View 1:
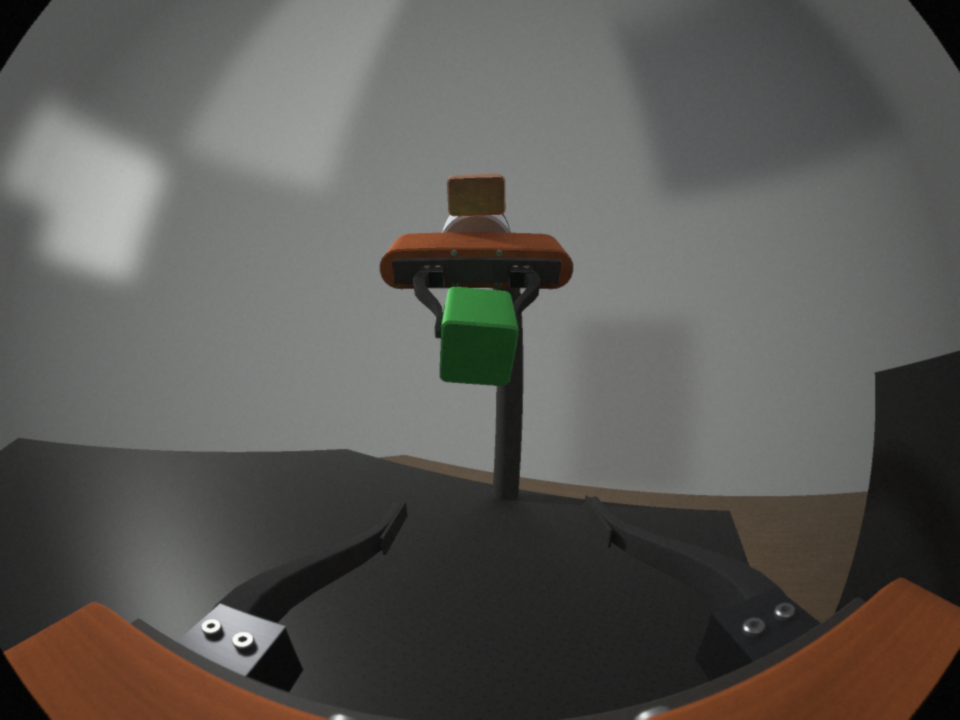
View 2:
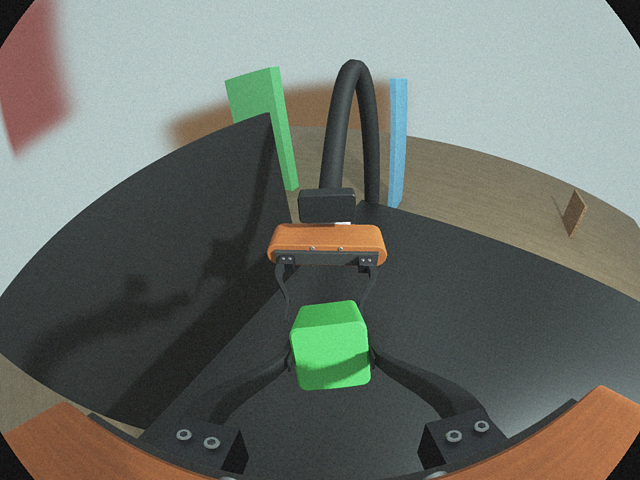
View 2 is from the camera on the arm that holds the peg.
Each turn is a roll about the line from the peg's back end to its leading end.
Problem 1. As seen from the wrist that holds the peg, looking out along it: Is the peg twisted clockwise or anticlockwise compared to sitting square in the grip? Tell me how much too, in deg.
5 degrees anticlockwise
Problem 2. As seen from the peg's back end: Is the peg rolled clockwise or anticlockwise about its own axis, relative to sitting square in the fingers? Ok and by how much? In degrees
5 degrees anticlockwise
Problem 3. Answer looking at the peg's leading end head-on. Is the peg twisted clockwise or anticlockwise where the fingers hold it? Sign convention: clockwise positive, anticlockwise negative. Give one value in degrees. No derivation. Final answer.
+5
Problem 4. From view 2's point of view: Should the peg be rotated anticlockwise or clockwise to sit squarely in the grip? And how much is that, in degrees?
5 degrees clockwise
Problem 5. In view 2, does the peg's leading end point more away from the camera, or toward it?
Away
